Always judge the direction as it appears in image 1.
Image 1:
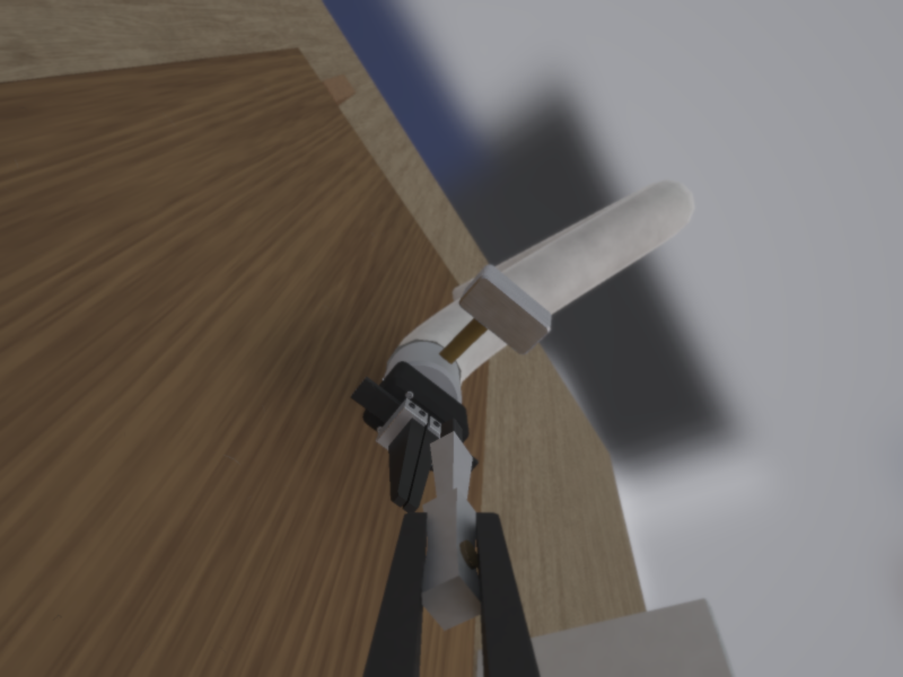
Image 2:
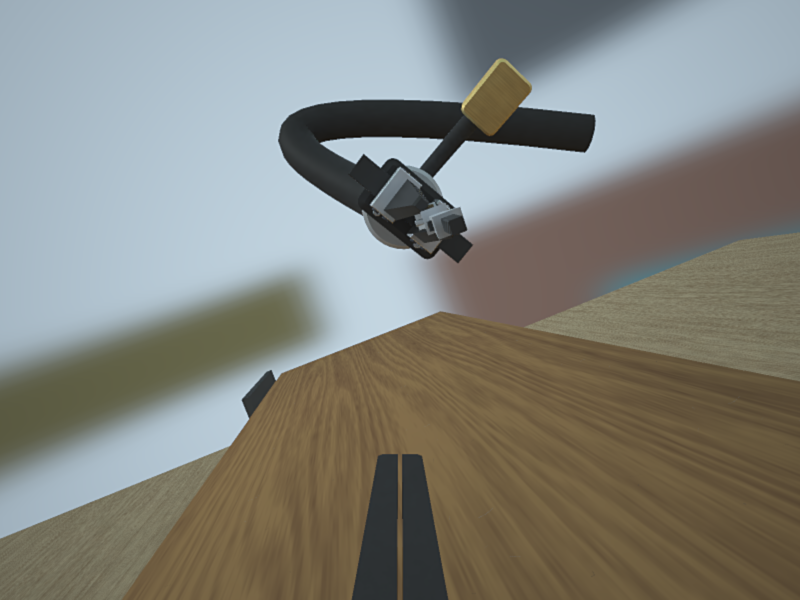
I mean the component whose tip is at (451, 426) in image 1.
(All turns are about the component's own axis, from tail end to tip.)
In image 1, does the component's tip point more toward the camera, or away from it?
Away
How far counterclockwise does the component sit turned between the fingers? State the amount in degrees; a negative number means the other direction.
32
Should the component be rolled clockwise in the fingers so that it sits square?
Yes
